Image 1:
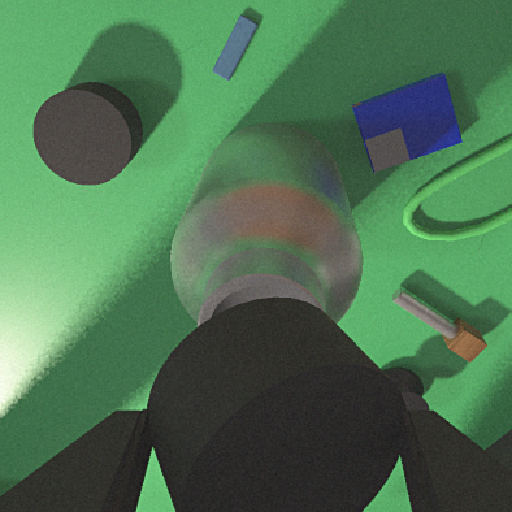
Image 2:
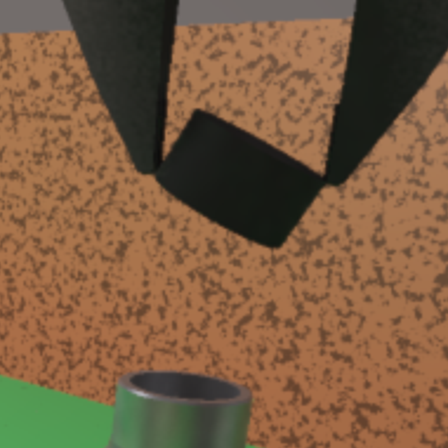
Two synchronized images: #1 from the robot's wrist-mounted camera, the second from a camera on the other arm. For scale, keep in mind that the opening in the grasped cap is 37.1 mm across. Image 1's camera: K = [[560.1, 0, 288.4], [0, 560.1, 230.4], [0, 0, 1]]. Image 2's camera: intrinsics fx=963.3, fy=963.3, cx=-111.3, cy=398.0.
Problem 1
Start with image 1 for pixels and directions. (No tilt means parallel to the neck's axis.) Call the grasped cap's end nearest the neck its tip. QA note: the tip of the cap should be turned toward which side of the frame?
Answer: Right
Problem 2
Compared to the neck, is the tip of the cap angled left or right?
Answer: Left.
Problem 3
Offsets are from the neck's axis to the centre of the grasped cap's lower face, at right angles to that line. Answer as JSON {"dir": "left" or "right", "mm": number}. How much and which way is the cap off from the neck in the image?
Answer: {"dir": "left", "mm": 1.2}
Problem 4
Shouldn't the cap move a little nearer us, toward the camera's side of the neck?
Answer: No
